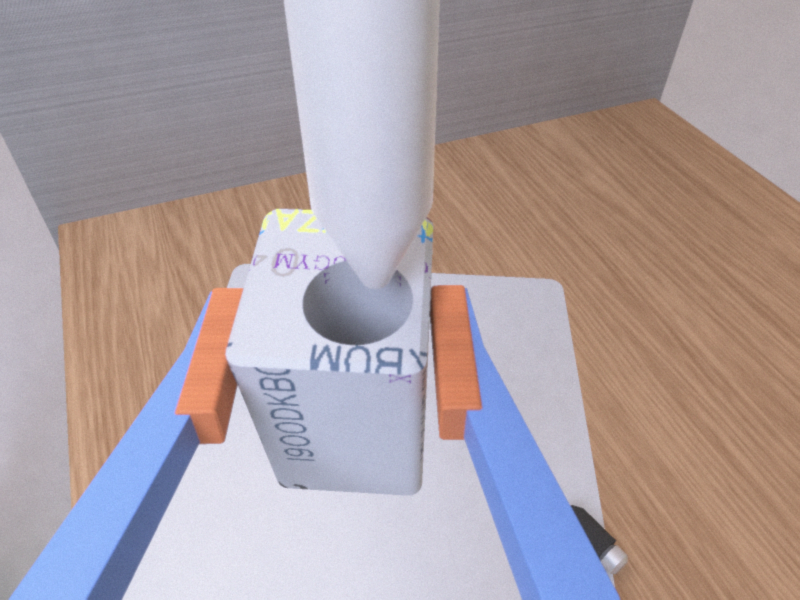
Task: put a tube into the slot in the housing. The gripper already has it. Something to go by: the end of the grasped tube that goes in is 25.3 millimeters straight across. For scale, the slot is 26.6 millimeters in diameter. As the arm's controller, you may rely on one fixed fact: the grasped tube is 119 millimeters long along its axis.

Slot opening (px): (357, 299)
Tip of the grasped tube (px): (375, 279)
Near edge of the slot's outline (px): (361, 345)
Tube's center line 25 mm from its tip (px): (371, 189)
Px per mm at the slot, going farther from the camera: 3.2
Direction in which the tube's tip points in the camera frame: [0.01, 0.71, 0.70]
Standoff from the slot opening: 7 mm
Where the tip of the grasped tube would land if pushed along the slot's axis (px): (376, 297)

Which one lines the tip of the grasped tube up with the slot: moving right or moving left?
Left

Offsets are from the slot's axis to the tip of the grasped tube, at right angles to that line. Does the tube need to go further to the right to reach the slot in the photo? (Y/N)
N

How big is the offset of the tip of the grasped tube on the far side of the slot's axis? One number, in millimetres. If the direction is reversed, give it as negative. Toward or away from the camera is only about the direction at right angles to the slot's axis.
0

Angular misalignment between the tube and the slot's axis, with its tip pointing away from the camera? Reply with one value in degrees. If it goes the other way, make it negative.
-7

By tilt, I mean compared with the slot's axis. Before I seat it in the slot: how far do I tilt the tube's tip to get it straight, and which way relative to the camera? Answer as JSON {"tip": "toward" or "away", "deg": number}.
{"tip": "away", "deg": 7}

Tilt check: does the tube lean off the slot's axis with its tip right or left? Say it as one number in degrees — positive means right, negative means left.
-1
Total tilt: 7 deg
